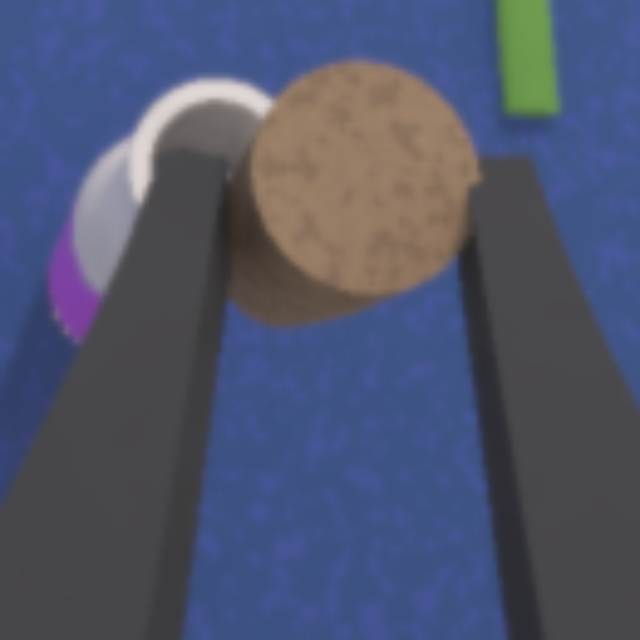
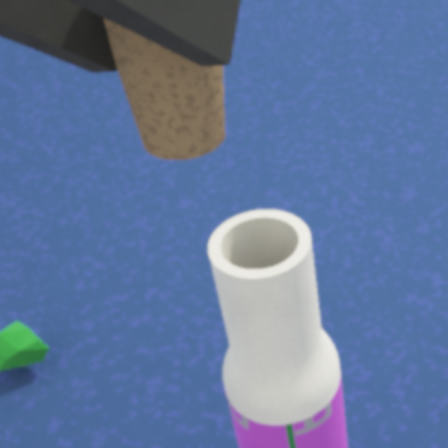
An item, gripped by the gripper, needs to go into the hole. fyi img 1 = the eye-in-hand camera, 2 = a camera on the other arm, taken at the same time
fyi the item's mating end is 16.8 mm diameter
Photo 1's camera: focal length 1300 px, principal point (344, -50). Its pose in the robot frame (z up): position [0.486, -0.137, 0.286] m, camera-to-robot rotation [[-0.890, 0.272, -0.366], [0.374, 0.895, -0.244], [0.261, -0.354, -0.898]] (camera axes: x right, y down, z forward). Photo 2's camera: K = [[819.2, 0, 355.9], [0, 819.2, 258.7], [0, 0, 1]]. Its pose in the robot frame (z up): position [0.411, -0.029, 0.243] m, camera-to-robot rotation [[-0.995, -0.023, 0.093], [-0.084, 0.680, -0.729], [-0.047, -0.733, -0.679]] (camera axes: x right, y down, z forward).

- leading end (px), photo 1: (284, 251)
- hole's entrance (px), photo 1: (218, 165)
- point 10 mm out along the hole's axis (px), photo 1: (233, 148)
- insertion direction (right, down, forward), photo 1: [-0.26, 0.35, 0.90]
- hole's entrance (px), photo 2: (259, 242)
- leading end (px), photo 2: (184, 138)
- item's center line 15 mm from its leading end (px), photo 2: (169, 57)
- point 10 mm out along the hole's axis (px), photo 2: (253, 206)
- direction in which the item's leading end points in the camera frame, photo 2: [0.03, 0.77, 0.64]
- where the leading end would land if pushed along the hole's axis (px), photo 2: (219, 290)
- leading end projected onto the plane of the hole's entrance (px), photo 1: (217, 296)

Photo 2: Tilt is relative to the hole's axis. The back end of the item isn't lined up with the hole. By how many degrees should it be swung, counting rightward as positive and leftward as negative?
-2°

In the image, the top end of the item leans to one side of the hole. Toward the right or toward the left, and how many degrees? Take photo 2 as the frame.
Toward the right, 2°

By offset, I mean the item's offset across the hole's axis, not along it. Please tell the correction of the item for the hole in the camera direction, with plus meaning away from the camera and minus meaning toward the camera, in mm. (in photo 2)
+12 mm

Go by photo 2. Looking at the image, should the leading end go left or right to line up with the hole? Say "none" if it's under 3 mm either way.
right

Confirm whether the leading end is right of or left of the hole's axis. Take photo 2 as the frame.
left

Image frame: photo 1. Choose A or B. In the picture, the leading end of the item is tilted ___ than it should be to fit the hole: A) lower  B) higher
A

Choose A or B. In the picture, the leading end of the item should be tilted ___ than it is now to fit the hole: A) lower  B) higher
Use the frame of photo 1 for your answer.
B
